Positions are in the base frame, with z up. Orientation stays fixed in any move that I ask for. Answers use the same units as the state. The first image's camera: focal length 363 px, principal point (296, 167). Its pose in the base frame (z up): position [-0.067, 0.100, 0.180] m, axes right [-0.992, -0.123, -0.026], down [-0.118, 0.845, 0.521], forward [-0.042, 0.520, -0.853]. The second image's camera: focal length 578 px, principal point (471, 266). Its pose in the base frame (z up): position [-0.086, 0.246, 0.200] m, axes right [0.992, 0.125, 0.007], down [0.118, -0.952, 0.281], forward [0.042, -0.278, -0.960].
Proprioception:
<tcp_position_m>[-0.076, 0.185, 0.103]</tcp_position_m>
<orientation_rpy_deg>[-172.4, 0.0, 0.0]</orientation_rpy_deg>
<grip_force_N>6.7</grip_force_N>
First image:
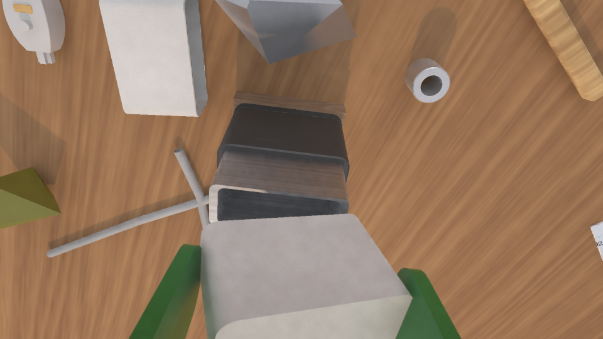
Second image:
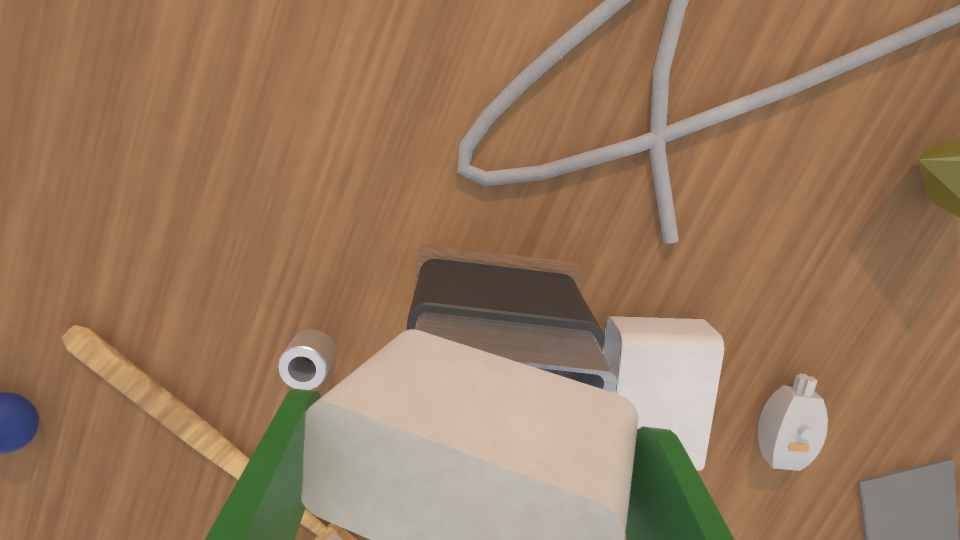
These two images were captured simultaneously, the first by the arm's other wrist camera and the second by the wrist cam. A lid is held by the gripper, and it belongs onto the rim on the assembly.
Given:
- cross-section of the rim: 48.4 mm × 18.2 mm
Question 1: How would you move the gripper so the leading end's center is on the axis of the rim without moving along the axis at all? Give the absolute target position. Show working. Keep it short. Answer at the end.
Now at [-0.076, 0.185, 0.103]
Move by [0.002, -0.003, 0.000]
x: -0.076 + 0.002 = -0.074
y: 0.185 - 0.003 = 0.182
z: 0.103 + 0.000 = 0.103
Answer: [-0.074, 0.182, 0.103]
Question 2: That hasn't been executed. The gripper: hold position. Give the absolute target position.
[-0.076, 0.185, 0.103]
